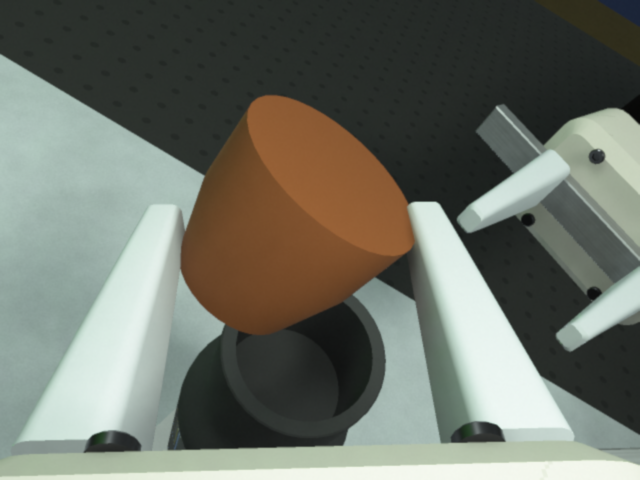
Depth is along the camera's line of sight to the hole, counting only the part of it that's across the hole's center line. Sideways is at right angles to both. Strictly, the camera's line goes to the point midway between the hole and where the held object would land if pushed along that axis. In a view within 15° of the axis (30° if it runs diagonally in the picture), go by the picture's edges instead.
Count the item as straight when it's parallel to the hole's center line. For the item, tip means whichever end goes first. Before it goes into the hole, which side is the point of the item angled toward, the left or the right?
It's angled toward the left.
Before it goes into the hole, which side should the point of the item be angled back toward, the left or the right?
It should be angled back toward the right.
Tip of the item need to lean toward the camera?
No
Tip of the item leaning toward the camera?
Yes
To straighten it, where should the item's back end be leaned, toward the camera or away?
It should be leaned toward the camera.
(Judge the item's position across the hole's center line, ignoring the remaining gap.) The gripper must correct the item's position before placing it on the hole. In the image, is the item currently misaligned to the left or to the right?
To the left
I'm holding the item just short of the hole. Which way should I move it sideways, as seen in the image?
Right.
